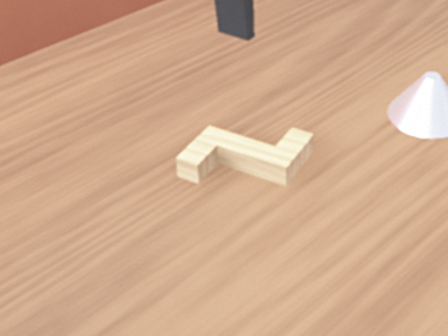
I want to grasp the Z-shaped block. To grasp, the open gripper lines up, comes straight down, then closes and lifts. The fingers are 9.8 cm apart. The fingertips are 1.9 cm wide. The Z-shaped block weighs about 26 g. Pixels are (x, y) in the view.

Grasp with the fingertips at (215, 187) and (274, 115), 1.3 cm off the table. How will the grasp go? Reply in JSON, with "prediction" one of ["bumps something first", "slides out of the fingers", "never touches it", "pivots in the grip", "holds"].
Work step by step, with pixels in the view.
Way in: clear.
The fingers overlap it by 0.4 cm from their tips.
Width at the pads: 1.8 cm
Once gripped, the pads press on it head-on.
Weight: about 26 g
Center of mass: (246, 155), 0.0 cm horizontally from the middle of where it's gripped
The pads can hold that.
Answer: {"prediction": "holds"}
